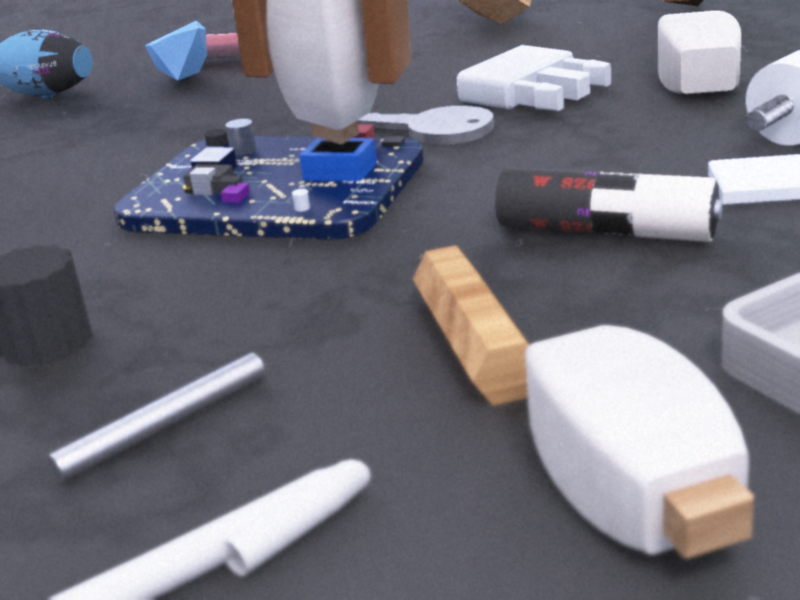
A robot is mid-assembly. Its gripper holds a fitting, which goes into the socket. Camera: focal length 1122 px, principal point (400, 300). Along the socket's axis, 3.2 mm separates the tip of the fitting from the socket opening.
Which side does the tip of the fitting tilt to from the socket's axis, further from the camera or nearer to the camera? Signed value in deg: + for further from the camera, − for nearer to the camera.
6
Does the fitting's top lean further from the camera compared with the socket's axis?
no
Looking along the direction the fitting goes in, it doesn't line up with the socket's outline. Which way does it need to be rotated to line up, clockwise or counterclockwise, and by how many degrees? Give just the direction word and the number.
counterclockwise 21
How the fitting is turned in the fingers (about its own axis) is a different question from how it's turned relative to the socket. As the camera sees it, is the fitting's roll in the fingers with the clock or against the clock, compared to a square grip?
with the clock
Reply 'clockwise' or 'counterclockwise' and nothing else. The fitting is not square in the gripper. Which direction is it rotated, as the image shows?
clockwise
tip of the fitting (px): (335, 135)
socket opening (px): (337, 146)
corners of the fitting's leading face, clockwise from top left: (313, 136), (329, 126), (357, 134), (341, 144)
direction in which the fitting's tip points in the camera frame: [0.07, 0.83, 0.55]
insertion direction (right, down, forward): [0.10, 0.88, 0.46]
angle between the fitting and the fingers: 0°
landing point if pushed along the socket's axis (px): (337, 146)
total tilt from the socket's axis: 6°
